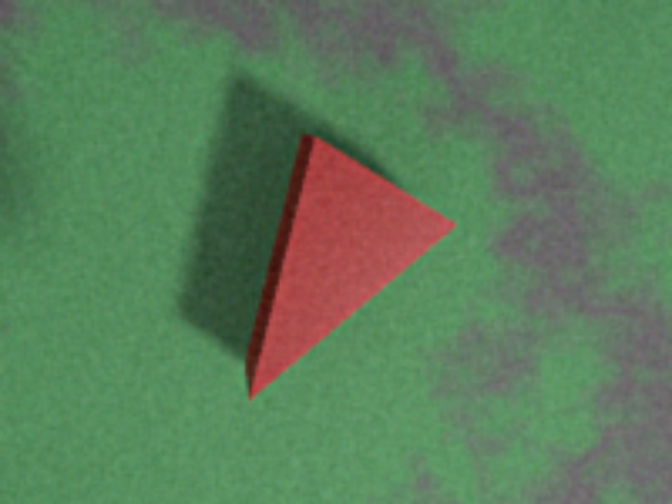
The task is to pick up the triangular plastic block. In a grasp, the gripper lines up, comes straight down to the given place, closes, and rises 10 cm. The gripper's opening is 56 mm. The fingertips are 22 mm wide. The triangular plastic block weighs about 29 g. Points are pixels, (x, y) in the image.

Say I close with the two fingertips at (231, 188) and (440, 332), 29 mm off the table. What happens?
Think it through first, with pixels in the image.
Way in: clear.
The fingers overlap it by 3 mm from their tips.
Width at the pads: 28 mm
Once gripped, the pads press on it about 20° from head-on.
Weight: about 29 g
Center of mass: (330, 246), 0 mm horizontally from the middle of where it's gripped
The pads can hold that.
Answer: It's held firmly, and lifts cleanly.
